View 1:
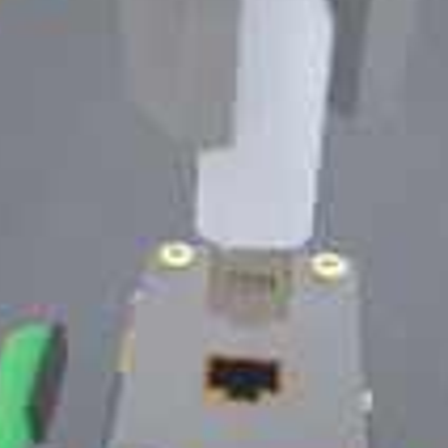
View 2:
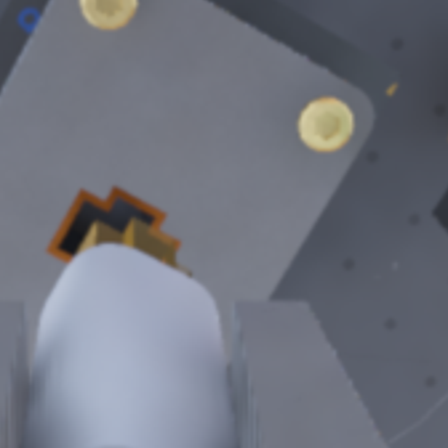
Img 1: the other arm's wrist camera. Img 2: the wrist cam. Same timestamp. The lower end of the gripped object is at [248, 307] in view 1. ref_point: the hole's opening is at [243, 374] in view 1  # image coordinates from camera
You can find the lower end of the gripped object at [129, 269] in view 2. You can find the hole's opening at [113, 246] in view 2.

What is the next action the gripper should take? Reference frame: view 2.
Tilt the gripped object's back end 3 degrees to the right and 5 degrees toward the top of the picture, pivoting on its tip. Move the gripped object 1.0 mm to the left and 1.9 mm toward the bottom of the picture. Then guide it straight in.
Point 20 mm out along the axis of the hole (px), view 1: [249, 286]
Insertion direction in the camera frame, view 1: [-0.07, 0.73, 0.68]
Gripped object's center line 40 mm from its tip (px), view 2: [129, 438]
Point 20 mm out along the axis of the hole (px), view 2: [120, 292]
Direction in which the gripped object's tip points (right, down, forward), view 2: [0.00, -0.36, 0.93]
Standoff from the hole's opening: 17.7 mm
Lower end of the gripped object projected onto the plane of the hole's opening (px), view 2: [122, 231]
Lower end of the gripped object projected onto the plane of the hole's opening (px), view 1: [243, 384]
